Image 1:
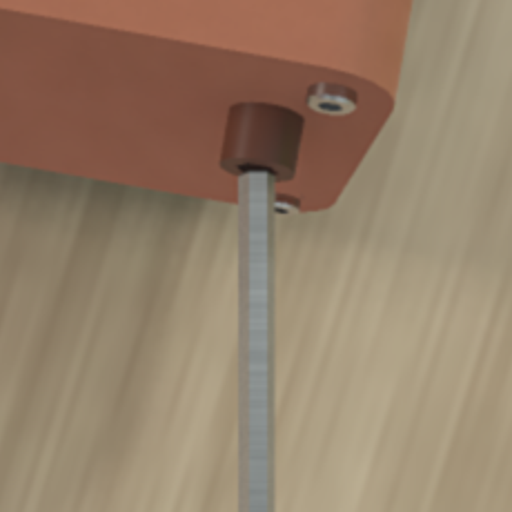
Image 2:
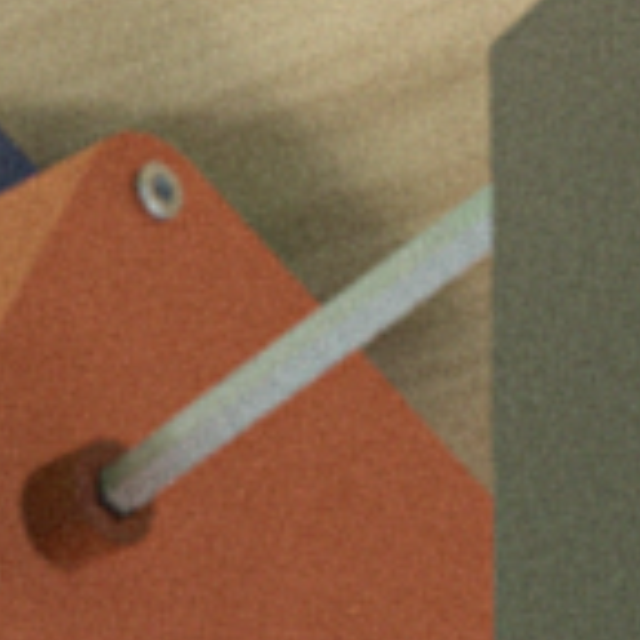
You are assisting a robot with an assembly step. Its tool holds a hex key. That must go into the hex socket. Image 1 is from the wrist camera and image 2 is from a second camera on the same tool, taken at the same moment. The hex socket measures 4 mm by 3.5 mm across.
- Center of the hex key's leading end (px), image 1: (256, 174)
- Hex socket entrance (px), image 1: (257, 170)
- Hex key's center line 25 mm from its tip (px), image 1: (256, 455)
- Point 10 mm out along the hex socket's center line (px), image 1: (237, 280)
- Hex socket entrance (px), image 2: (115, 491)
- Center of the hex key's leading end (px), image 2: (119, 489)
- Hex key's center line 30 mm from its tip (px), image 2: (431, 260)
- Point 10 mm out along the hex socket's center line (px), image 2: (232, 439)
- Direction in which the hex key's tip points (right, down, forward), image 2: [-0.65, 0.57, 0.50]
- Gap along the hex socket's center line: 0.4 mm
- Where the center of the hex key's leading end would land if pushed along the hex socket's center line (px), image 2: (115, 491)
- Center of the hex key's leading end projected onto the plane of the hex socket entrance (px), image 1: (257, 170)
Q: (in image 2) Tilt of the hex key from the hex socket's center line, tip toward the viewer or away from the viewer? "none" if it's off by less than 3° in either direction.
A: Away
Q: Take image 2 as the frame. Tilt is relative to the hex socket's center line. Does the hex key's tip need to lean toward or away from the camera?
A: It needs to lean toward the camera.
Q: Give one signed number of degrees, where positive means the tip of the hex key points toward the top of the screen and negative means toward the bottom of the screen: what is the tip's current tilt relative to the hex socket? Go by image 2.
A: -8.6
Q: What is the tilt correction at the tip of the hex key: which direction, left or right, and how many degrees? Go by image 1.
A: Right, 9.9°
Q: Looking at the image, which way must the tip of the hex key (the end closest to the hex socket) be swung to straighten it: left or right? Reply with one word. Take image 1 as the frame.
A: right
